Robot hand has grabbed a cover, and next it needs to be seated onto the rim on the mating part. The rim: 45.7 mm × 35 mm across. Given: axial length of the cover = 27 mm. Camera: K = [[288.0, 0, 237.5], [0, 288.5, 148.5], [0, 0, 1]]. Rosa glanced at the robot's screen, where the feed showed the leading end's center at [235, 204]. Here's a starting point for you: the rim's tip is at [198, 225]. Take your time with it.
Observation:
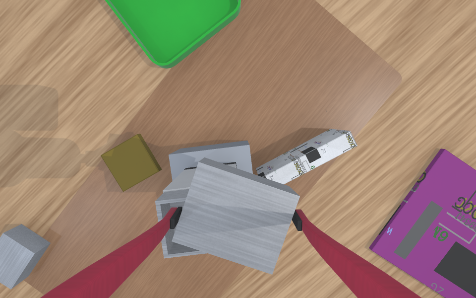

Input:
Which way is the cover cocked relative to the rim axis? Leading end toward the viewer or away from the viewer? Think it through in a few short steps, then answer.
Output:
If it were straight, the cover would be seen about 17° from end-on
It's seen about 14° from end-on
Its tail end leans 17 - 14 = 3° toward the viewer, so its leading end points away from the viewer
=> Away
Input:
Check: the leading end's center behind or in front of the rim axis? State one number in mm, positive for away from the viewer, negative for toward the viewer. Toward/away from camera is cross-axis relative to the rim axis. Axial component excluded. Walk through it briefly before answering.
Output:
Leading end at [235, 204], rim at [198, 225]
Gap along the axis ≈ 3.7 mm
Pushed straight on, it lands at [235, 203]
Its miss has a component of 29.9 px toward the viewer
Scale that way ≈ 1.66 px/mm
Offset = 29.9 / 1.66 = 18.0 mm
=> -18.0
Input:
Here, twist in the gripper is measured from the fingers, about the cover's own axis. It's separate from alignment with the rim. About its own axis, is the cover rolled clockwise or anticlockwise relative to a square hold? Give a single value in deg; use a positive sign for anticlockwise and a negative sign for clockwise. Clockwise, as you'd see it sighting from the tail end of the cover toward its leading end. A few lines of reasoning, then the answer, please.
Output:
Across its leading end, its midline runs from [193, 190] to [277, 219]
Square in the fingers, that would run from [190, 204] to [279, 205]
So it's rolled about 18° clockwise
=> -18
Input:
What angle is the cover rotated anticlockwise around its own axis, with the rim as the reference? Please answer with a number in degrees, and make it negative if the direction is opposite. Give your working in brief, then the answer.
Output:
Across its leading end, its midline runs from [193, 190] to [277, 219]
Matched to the rim, that would run from [191, 210] to [279, 199]
So it's rolled about 26° clockwise
=> -26
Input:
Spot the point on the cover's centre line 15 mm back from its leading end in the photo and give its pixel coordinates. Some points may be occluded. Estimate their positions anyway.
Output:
[235, 211]
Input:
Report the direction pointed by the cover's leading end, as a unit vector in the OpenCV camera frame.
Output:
[-0.01, -0.05, 1.00]
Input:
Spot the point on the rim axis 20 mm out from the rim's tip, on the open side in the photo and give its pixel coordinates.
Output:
[192, 239]
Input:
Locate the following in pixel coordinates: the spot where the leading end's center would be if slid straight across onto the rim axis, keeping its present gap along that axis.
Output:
[197, 227]
